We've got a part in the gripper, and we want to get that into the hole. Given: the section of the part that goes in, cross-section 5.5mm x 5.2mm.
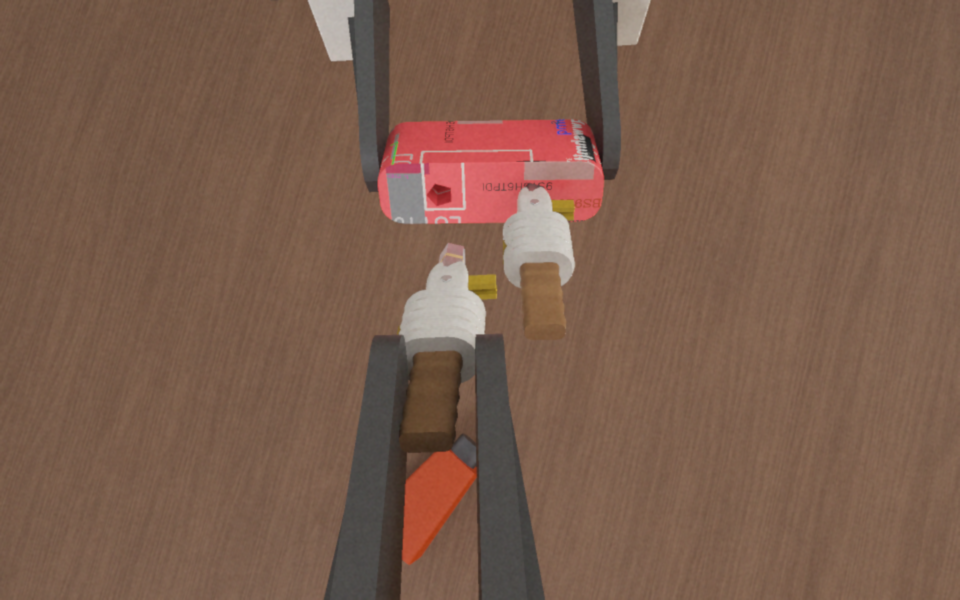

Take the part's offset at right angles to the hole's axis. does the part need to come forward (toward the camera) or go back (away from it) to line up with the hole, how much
back, 3.1 mm
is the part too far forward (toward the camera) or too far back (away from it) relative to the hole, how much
too far forward, 3.1 mm
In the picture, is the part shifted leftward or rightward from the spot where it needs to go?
It's shifted rightward.
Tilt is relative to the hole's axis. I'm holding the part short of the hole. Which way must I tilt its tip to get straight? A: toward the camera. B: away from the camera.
A
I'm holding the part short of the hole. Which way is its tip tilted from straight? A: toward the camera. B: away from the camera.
B
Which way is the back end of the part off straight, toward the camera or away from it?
Toward the camera, by 7°.
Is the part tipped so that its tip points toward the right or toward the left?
Its tip points toward the right.
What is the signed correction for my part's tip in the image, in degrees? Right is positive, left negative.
-2°
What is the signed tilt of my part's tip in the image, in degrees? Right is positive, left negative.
2°
